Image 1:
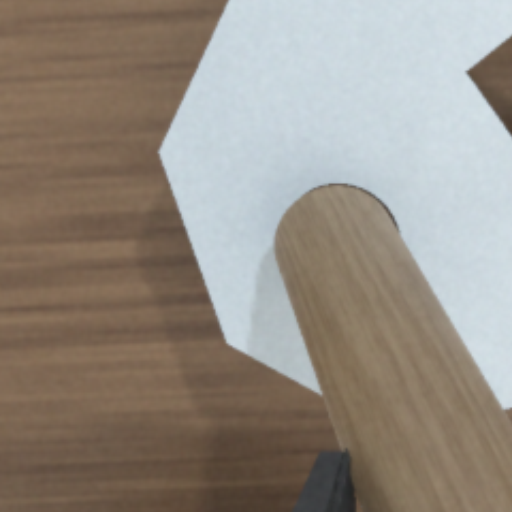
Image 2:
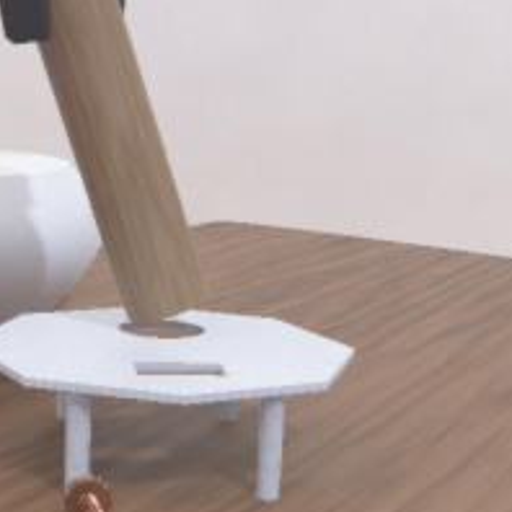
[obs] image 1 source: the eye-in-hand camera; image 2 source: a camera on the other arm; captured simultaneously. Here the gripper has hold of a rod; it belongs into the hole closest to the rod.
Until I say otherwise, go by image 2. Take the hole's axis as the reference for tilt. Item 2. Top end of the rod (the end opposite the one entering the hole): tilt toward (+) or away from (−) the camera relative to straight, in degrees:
9°
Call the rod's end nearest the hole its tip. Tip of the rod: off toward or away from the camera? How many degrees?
Away, 9°
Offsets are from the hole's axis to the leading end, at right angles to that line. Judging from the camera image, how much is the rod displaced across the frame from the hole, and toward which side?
1 mm toward the right
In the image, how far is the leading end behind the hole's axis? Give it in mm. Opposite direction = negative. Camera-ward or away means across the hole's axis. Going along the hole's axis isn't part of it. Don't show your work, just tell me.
-1
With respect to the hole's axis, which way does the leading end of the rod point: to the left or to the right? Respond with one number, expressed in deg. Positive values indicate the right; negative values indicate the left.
19
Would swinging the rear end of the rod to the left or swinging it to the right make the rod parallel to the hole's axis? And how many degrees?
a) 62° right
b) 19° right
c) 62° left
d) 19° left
b
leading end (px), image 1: [335, 245]
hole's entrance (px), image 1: [341, 244]
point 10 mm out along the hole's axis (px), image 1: [333, 257]
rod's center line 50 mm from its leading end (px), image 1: [405, 396]
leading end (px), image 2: [167, 303]
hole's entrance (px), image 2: [161, 328]
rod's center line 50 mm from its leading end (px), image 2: [103, 104]
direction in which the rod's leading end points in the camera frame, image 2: [0.28, 0.85, 0.45]
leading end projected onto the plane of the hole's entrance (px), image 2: [166, 329]
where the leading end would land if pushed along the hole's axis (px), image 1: [340, 237]
